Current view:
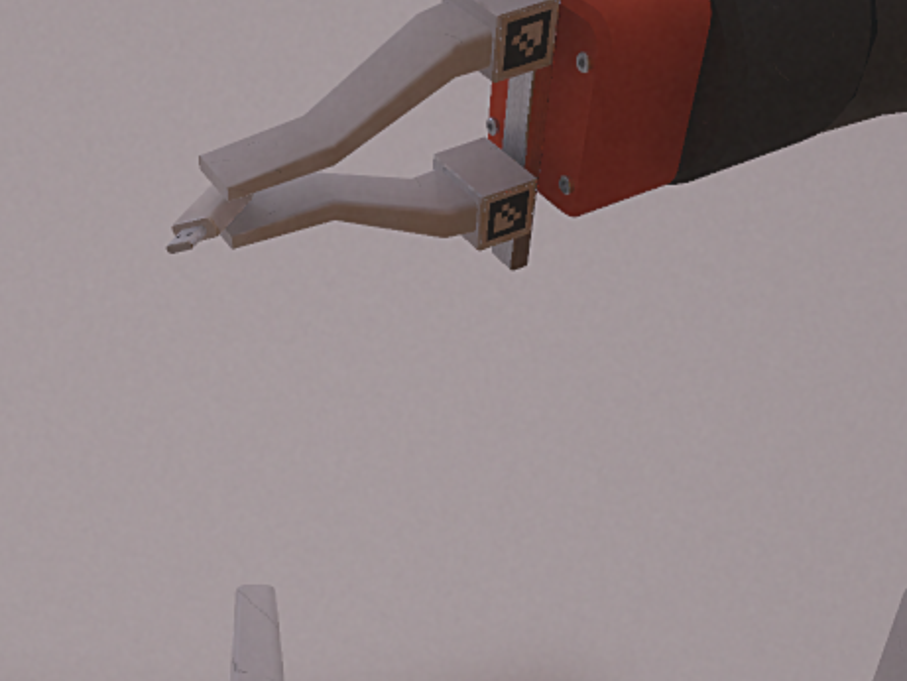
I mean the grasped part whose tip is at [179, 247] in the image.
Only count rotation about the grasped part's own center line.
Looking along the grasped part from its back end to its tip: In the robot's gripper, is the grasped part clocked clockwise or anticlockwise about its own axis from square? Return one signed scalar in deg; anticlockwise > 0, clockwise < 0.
-27
